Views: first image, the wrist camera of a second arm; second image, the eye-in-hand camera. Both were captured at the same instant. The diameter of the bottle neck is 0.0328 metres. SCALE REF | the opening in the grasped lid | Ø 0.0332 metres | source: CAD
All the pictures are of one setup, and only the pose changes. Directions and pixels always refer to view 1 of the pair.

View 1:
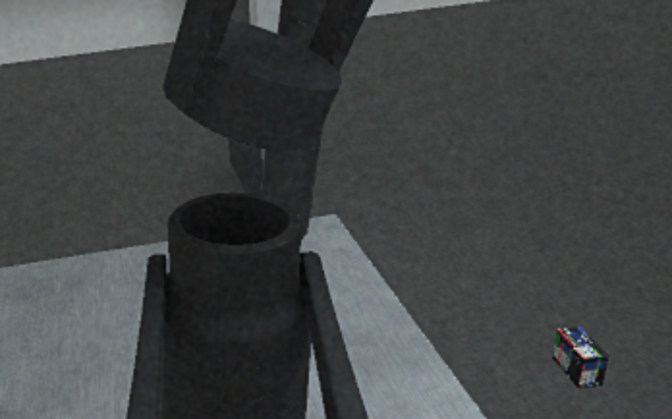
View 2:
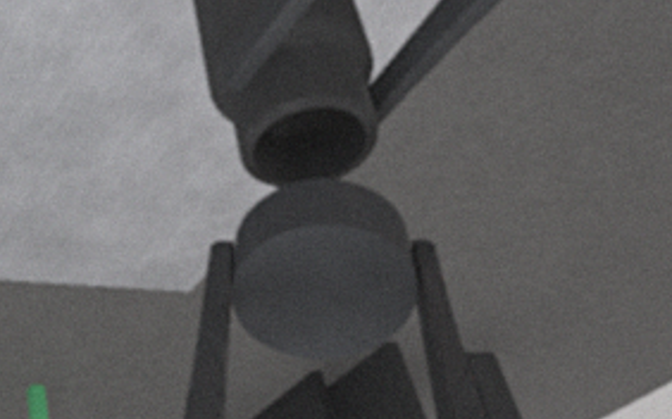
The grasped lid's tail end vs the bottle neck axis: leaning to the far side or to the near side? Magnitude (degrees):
Near side, 5.2 degrees
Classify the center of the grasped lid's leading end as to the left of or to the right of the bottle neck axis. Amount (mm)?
Right, 1.4 mm
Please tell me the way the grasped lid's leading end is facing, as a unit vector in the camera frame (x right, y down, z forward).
[-0.31, 0.81, 0.49]

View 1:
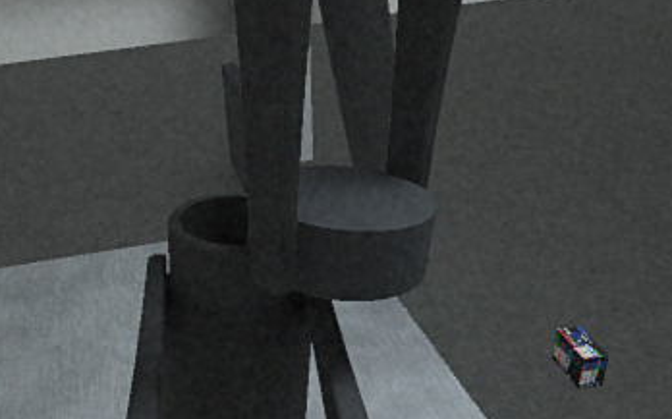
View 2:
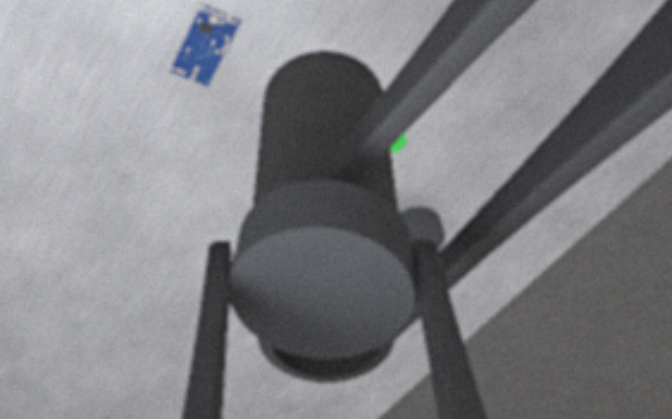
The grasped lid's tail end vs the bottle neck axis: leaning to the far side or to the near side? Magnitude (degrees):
Far side, 3.3 degrees
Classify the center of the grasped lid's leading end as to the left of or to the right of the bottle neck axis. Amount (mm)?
Right, 23.3 mm
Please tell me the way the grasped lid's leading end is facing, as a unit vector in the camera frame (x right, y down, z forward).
[-0.03, 0.93, 0.38]

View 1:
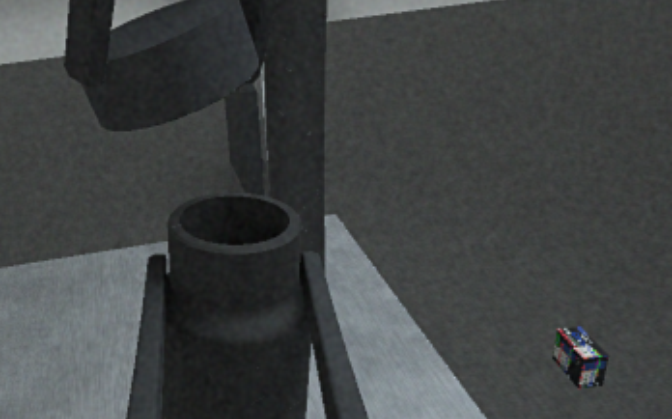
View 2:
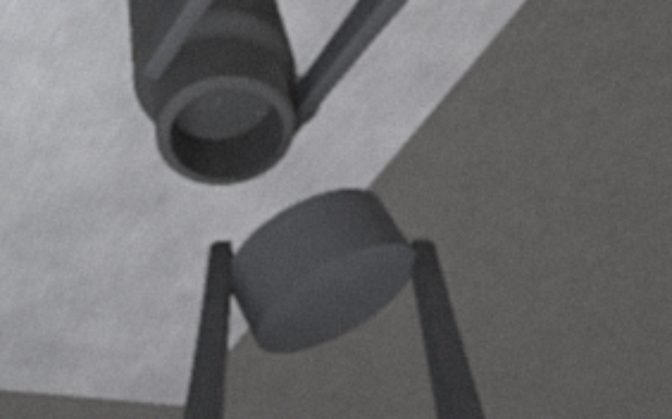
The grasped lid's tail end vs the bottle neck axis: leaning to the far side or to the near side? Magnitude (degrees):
Near side, 2.4 degrees
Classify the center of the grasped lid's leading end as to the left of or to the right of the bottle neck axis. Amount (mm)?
Left, 12.5 mm
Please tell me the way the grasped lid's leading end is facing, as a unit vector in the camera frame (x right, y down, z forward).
[0.34, 0.83, 0.44]

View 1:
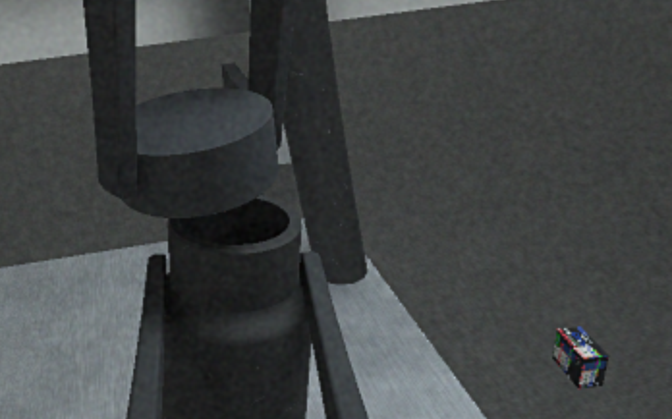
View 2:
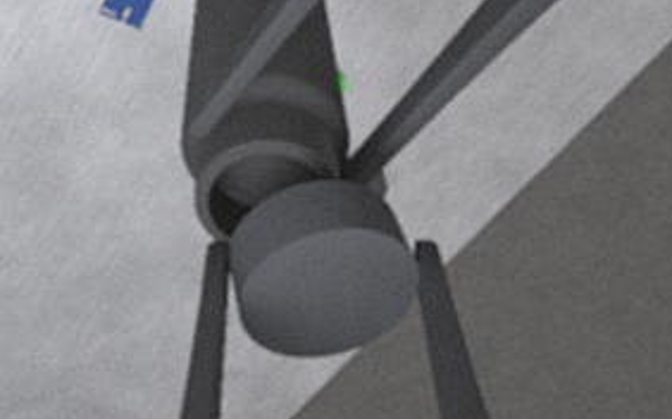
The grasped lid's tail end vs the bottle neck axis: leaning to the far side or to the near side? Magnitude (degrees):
Near side, 4.0 degrees
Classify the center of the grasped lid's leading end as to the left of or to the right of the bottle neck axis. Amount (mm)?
Left, 8.4 mm
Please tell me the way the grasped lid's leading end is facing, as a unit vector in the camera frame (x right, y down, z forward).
[0.14, 0.86, 0.49]

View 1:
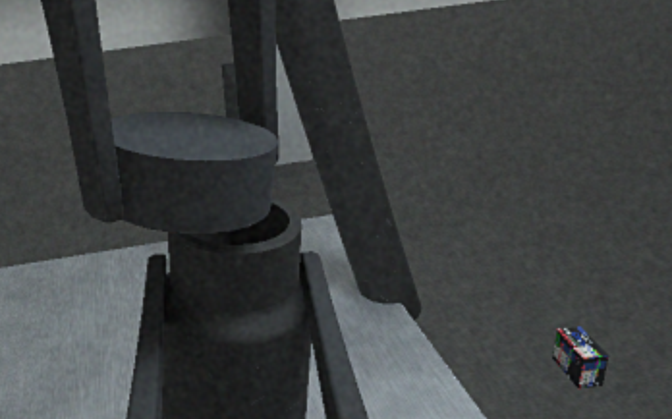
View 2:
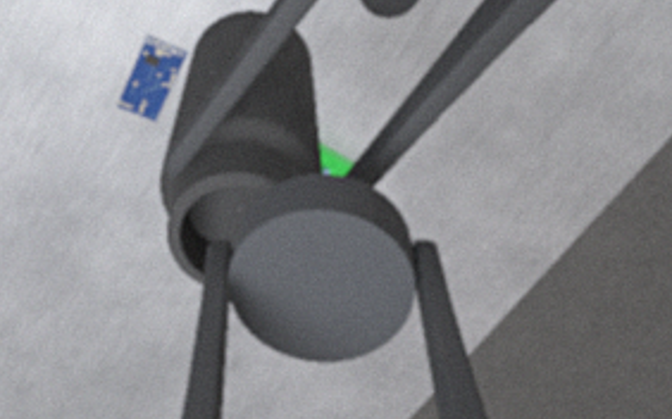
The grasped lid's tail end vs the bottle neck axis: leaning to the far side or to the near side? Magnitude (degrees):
Far side, 3.9 degrees
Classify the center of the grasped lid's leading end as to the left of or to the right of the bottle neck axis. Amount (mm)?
Left, 11.3 mm
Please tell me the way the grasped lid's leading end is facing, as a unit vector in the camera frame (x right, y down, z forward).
[-0.08, 0.93, 0.36]

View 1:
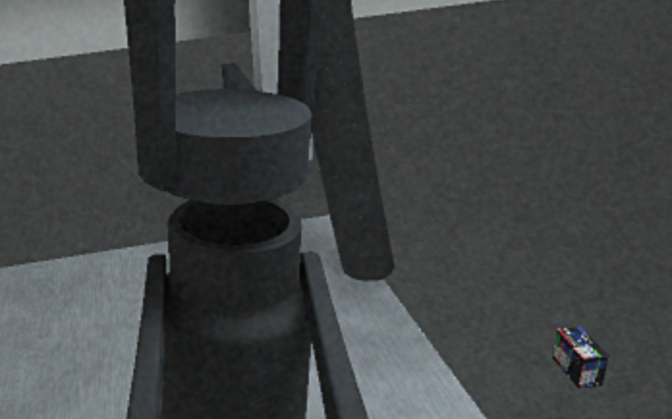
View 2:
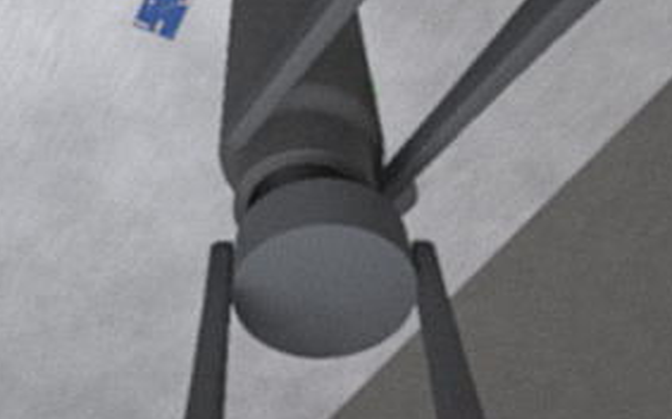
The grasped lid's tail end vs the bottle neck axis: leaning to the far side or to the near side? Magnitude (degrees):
Far side, 0.5 degrees
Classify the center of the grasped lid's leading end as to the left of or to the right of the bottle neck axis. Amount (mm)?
Left, 1.7 mm
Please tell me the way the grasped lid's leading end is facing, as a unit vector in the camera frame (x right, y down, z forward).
[0.00, 0.91, 0.42]
